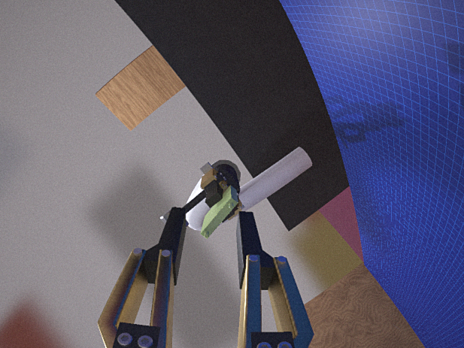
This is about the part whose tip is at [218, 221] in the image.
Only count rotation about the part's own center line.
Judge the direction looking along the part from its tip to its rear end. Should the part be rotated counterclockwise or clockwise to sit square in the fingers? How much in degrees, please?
clockwise, 12.6°

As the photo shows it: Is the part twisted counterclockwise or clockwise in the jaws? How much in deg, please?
counterclockwise, 12.6°

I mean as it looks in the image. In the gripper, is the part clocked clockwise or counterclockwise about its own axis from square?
counterclockwise

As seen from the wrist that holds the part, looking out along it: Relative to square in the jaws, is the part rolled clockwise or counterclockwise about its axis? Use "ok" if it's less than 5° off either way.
clockwise
